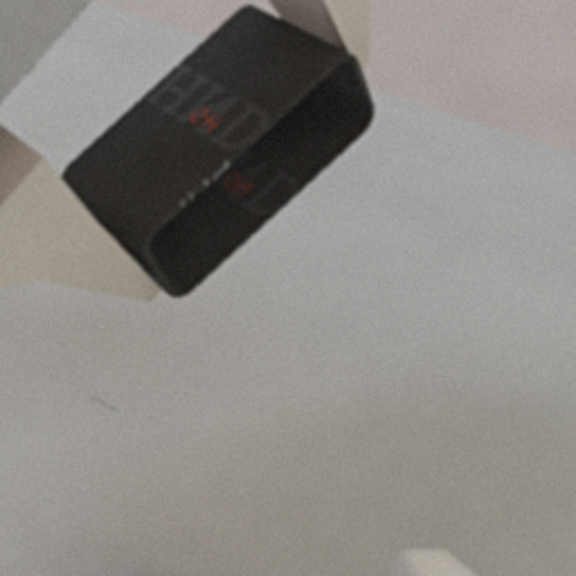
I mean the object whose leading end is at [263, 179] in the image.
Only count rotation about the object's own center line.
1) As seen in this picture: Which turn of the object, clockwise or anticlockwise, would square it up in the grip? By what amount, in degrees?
8 deg anticlockwise
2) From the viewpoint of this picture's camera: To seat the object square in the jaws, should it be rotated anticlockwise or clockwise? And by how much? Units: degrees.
8 deg anticlockwise
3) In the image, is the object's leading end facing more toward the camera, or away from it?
toward
